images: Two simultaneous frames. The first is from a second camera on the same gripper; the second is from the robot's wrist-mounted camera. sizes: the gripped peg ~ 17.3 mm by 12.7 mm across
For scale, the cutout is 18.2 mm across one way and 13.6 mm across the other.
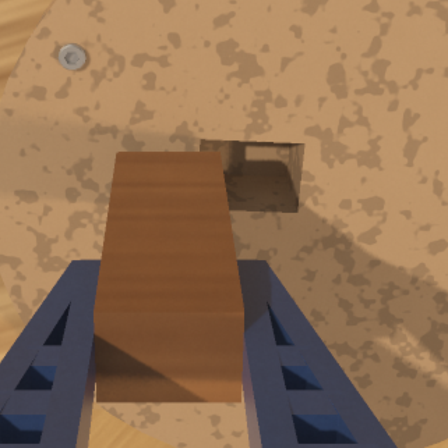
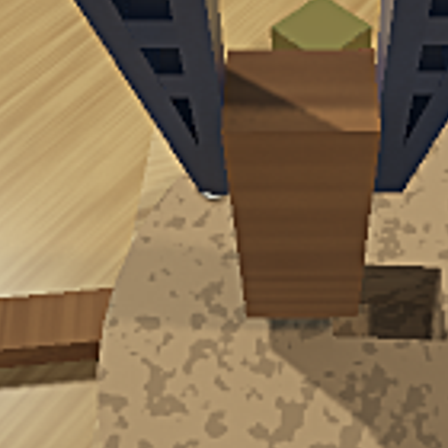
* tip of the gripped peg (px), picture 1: [168, 186]
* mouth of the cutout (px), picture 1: [249, 176]
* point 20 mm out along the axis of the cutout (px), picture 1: [262, 235]
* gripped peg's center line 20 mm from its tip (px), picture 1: [168, 248]
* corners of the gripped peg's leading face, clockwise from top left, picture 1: [116, 152], [220, 151], [218, 219], [118, 219]
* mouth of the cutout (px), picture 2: [388, 300]
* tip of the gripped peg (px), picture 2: [301, 281]
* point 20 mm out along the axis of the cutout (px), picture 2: [400, 235]
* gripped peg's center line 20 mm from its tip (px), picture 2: [301, 211]
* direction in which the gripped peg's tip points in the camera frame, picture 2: [0.02, 0.59, 0.81]
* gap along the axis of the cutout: 5 mm
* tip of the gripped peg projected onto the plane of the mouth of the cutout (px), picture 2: [301, 296]
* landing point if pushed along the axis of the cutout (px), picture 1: [168, 172]

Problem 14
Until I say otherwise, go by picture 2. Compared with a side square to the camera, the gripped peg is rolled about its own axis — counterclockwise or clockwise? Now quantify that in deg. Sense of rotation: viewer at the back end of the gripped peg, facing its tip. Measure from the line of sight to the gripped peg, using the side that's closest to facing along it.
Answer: 0°

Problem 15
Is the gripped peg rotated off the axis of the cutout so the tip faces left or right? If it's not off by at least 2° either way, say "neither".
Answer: neither

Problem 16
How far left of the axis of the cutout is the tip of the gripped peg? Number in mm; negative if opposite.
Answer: 14

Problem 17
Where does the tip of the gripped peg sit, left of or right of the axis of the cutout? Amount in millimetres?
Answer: 14 mm left

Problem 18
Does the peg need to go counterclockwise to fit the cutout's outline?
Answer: No

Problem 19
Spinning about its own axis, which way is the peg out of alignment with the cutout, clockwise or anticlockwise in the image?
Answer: It's out anticlockwise.
